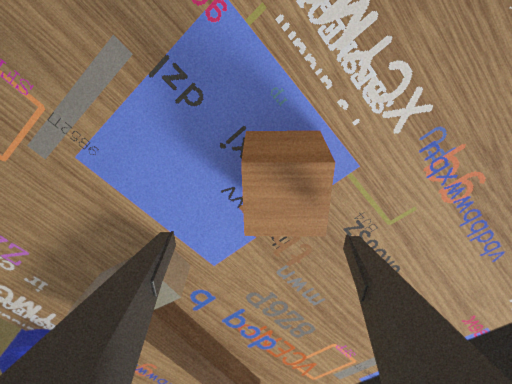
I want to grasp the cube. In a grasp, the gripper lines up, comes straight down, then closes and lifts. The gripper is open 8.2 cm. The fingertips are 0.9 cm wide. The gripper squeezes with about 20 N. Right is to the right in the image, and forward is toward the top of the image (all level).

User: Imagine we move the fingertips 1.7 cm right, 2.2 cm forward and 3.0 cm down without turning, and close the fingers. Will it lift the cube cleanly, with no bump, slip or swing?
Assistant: Yes.

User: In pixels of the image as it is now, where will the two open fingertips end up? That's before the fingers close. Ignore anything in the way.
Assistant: (214, 169) and (368, 172)
